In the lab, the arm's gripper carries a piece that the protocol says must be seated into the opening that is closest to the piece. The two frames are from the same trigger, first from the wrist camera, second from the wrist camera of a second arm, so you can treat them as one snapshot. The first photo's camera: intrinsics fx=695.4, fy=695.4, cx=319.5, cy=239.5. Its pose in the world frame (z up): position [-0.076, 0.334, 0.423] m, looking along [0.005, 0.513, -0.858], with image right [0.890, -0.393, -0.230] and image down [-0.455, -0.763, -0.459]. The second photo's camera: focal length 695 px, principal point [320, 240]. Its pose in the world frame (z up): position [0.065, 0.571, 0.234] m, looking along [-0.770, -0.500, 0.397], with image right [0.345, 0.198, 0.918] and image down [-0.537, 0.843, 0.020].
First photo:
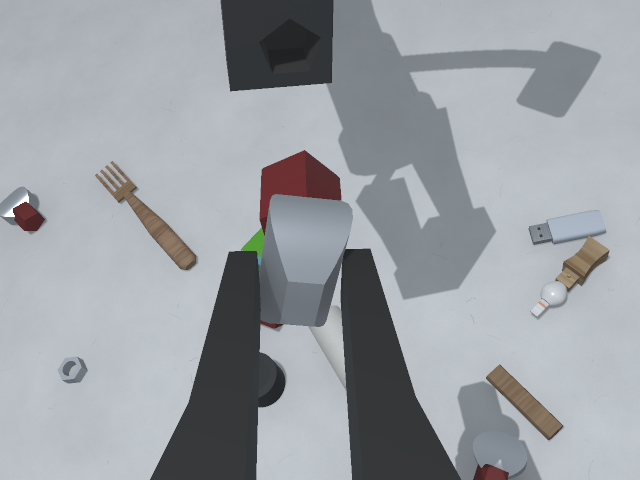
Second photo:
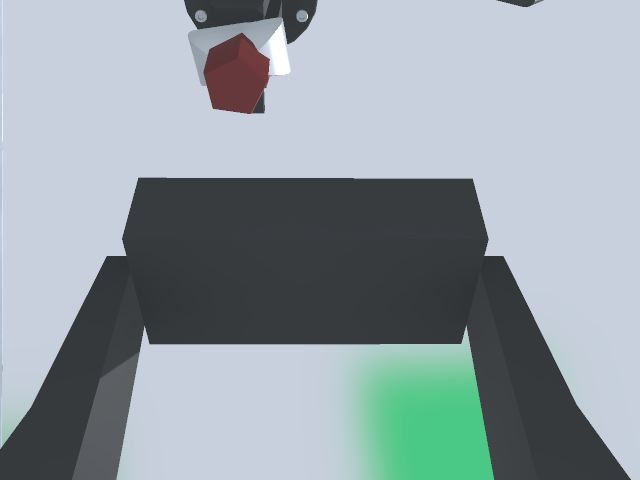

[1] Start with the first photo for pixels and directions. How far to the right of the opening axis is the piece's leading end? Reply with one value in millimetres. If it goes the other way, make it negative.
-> -6.1
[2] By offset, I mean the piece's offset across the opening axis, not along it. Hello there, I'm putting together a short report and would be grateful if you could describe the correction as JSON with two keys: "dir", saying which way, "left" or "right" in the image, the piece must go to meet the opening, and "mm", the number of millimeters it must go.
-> {"dir": "right", "mm": 6.1}
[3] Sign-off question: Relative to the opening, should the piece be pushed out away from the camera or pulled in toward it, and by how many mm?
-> Out away from the camera, 1.3 mm
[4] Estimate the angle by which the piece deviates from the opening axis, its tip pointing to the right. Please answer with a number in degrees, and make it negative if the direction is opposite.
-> +7
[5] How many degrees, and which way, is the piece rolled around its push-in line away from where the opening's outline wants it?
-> 9° clockwise.
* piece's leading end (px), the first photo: [299, 180]
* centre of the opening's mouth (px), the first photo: [290, 49]
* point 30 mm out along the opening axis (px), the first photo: [305, 103]
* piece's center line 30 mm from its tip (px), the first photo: [300, 274]
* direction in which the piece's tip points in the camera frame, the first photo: [-0.03, -0.70, 0.71]
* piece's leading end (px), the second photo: [234, 88]
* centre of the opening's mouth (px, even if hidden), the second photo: [210, 223]
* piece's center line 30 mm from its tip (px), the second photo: [241, 47]
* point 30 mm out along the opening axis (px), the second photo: [222, 139]
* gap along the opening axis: 62.5 mm
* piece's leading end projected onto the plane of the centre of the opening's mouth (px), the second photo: [213, 243]
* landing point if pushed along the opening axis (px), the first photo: [269, 50]
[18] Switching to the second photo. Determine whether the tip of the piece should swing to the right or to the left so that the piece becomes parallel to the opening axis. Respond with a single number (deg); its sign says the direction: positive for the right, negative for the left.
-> +1
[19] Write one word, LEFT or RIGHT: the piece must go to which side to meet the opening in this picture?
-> LEFT
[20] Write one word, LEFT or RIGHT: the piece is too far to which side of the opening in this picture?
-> RIGHT
